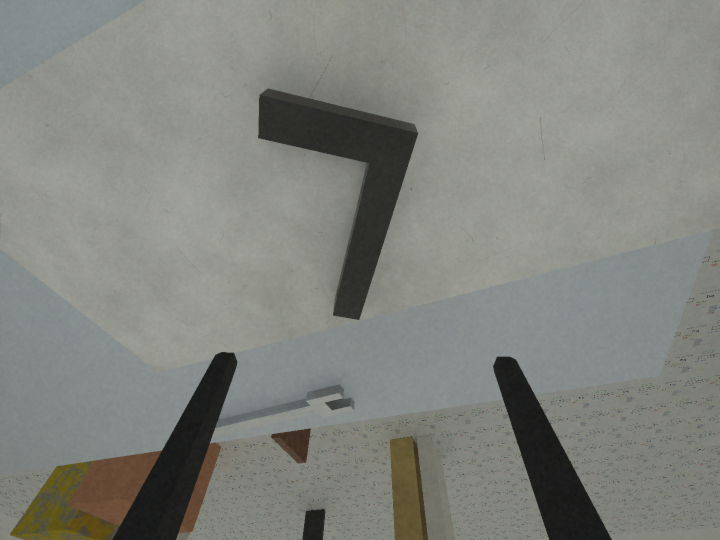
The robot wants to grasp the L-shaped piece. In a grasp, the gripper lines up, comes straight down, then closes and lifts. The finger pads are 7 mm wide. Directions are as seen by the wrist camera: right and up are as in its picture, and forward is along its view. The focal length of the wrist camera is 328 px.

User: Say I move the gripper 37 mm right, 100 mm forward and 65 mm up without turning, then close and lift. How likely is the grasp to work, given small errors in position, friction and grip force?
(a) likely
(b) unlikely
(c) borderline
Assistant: a

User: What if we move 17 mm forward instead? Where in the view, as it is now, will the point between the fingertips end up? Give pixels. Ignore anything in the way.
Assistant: (363, 347)

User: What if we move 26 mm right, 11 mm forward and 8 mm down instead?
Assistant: (432, 371)

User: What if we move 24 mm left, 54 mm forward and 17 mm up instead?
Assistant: (317, 297)

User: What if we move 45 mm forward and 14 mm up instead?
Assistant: (363, 305)

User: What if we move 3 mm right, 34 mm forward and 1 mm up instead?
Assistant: (370, 337)

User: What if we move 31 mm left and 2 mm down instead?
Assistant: (275, 363)

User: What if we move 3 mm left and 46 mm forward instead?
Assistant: (356, 333)

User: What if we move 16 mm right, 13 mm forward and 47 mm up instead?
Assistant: (404, 231)
